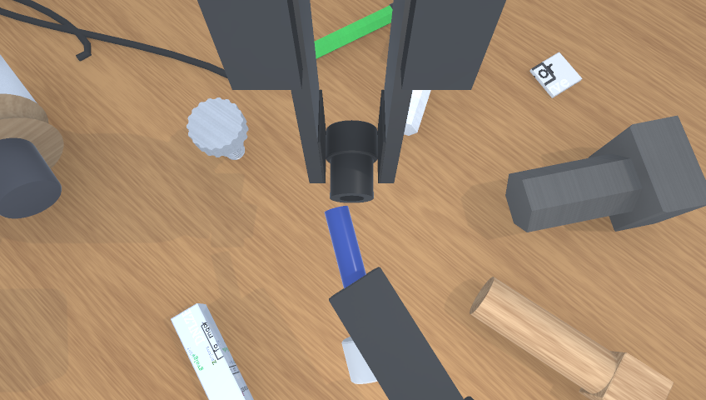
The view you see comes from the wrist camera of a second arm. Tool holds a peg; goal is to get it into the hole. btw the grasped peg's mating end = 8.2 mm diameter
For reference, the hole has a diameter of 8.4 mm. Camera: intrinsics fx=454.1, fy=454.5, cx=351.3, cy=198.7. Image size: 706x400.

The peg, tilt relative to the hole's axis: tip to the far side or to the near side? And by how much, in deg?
near side, 2 deg
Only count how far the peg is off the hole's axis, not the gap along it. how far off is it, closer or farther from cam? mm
farther, 2.5 mm
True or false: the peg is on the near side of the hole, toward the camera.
False
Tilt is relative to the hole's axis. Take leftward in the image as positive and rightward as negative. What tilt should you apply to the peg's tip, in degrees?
-15°
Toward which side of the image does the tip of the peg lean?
Left
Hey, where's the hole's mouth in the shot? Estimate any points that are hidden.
(351, 198)
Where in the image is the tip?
(336, 209)
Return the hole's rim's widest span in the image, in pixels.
25 px
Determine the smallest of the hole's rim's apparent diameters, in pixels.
6 px
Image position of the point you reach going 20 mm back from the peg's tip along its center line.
(351, 268)
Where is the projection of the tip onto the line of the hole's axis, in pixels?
(351, 208)
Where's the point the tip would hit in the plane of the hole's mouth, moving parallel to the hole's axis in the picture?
(336, 200)
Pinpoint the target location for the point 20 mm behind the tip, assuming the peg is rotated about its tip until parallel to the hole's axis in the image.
(335, 270)
